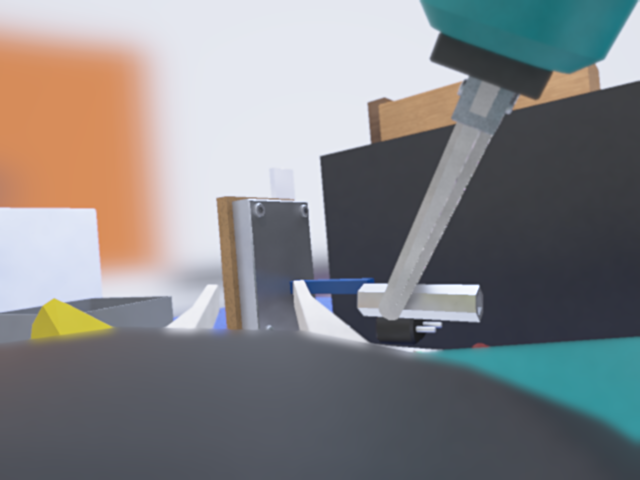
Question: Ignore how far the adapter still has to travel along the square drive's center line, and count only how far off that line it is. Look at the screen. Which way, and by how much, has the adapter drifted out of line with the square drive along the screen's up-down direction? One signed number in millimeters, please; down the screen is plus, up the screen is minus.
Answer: +6.0 mm
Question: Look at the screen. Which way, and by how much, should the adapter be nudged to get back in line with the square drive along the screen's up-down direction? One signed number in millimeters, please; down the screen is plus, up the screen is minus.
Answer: -6.0 mm
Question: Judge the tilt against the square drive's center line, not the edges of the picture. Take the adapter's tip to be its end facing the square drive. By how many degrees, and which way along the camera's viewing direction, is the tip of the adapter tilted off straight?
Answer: 5° toward the camera
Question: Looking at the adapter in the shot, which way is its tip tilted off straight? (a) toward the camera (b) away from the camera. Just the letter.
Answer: a
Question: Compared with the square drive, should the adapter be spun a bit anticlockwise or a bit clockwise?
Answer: clockwise
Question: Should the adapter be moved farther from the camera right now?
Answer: Yes
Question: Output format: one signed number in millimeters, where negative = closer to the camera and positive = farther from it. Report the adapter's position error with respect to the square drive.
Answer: -7.8
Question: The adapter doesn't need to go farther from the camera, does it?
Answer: Yes, it does.
